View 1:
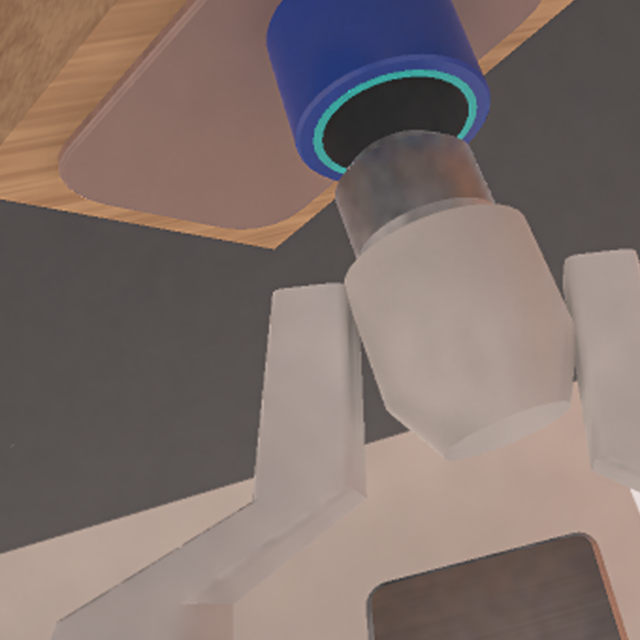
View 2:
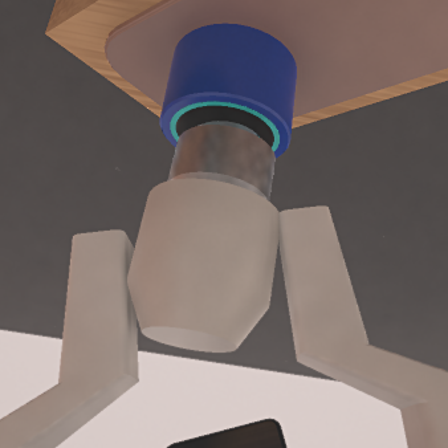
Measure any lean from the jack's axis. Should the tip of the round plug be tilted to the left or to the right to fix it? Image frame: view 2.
The tip should be tilted to the left.
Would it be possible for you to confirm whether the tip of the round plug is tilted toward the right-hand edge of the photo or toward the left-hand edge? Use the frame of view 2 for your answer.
It is tilted toward the right-hand edge.
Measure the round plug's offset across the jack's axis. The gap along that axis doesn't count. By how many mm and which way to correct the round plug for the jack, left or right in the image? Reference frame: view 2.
0.8 mm left
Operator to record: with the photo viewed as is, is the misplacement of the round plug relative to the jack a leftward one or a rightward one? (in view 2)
Rightward
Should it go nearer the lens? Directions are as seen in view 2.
No
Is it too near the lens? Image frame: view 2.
Yes
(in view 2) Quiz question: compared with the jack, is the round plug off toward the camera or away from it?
Toward it
